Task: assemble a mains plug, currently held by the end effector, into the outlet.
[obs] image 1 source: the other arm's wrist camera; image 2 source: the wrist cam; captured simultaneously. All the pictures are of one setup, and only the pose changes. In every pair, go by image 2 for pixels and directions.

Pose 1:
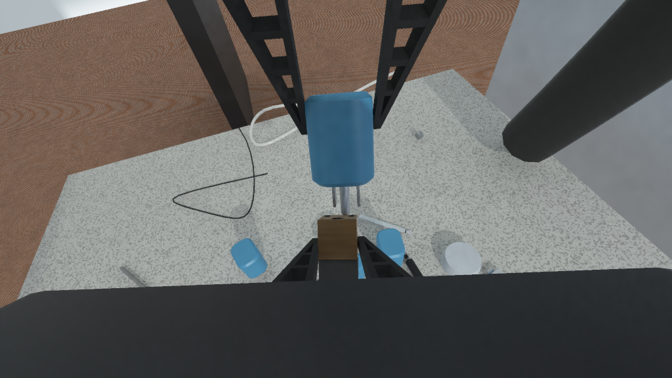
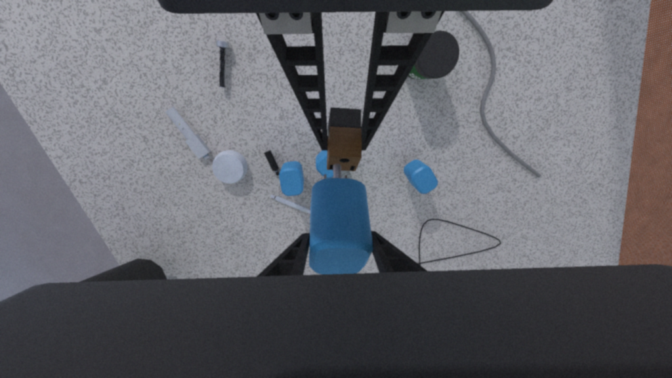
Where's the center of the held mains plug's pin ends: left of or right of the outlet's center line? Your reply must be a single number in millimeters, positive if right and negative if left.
-4.3

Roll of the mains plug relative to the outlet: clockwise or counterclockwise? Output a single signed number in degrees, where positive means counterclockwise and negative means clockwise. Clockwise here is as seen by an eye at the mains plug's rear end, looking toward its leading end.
-0.9

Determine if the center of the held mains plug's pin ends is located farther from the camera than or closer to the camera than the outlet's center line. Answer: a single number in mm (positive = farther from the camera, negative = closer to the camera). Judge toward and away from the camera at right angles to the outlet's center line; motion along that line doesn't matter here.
3.2
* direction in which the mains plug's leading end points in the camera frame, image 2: [-0.02, -0.80, 0.60]
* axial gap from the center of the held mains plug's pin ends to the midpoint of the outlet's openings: 3.8 mm

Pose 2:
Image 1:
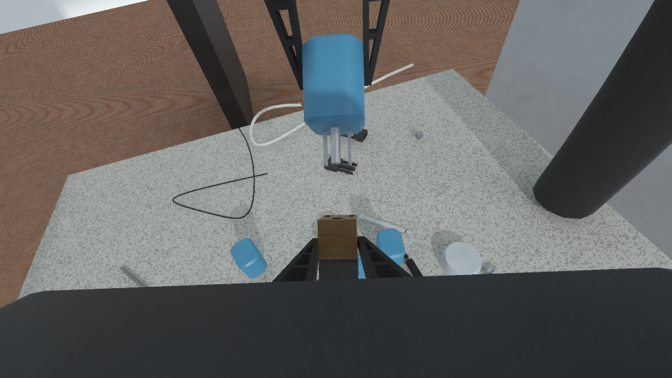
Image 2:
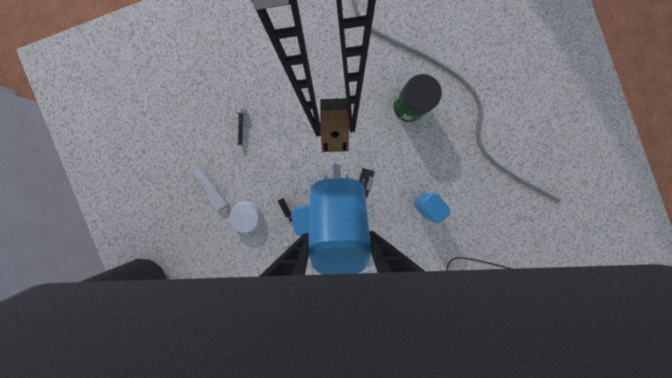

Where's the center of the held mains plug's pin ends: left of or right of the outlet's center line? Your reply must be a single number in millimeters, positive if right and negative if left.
0.0

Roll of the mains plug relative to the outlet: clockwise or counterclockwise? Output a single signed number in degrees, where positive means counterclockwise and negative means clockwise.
0.0

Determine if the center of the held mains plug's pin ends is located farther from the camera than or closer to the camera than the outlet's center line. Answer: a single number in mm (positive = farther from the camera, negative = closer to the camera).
0.0
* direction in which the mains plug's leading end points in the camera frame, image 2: [-0.02, -0.80, 0.60]
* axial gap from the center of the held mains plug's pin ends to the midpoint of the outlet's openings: 26.6 mm

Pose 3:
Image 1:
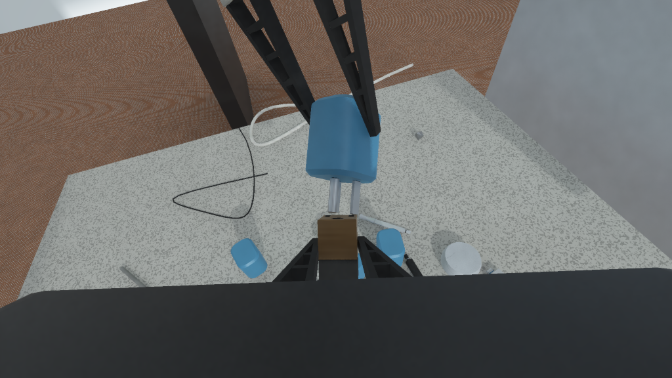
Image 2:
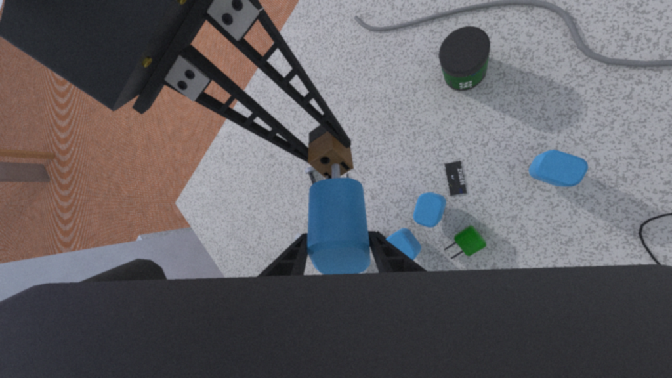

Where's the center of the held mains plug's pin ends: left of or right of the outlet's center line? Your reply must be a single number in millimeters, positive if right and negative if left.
2.9

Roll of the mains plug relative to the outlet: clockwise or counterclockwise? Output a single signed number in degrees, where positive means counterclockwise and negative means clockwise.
-30.5

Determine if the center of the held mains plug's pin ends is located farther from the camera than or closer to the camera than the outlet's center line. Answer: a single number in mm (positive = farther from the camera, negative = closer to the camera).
3.8
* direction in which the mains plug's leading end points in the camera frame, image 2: [-0.02, -0.80, 0.60]
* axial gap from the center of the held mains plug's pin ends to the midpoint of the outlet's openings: 1.5 mm

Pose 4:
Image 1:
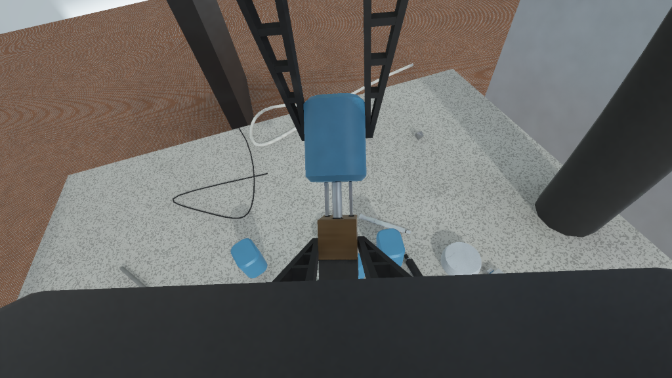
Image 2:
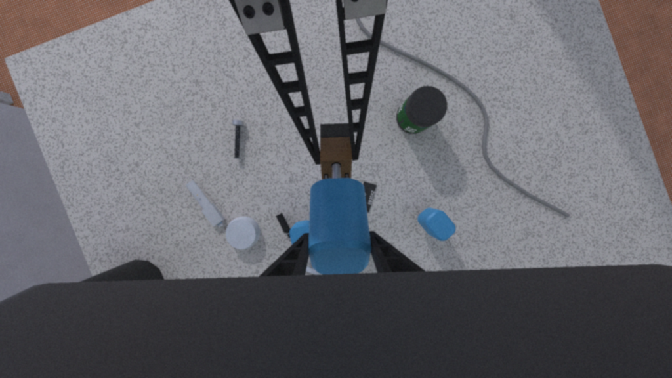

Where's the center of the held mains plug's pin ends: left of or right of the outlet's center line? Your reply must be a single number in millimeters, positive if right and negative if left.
0.0

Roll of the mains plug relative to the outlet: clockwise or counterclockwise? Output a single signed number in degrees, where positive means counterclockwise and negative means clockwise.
0.0

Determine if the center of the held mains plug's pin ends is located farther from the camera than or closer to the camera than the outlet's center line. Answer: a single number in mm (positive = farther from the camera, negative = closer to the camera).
0.0
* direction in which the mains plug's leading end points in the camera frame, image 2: [-0.02, -0.80, 0.60]
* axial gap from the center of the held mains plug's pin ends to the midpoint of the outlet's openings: 0.2 mm

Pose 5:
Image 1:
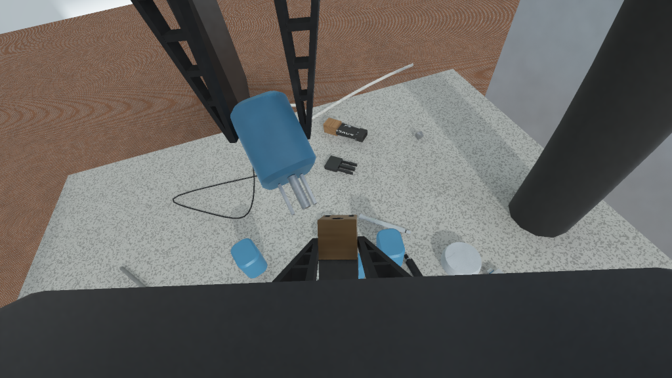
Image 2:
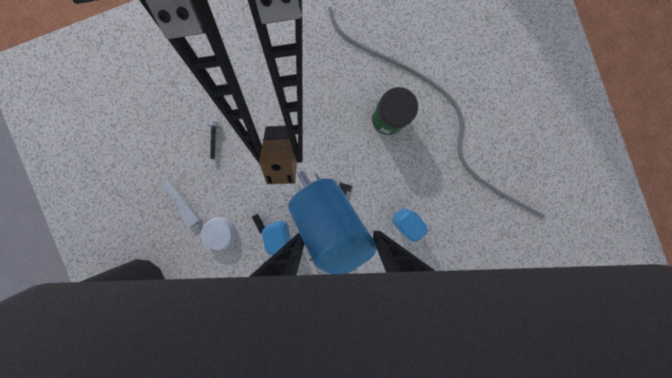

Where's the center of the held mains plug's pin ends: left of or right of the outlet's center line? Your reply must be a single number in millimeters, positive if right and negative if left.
16.3

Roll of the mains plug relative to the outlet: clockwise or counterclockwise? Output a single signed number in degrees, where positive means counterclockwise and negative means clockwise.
19.9

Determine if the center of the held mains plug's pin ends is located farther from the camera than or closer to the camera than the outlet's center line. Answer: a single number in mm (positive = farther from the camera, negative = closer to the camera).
-3.8
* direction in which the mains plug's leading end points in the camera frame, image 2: [-0.44, -0.71, 0.55]
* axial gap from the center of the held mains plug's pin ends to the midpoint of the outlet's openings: 4.4 mm
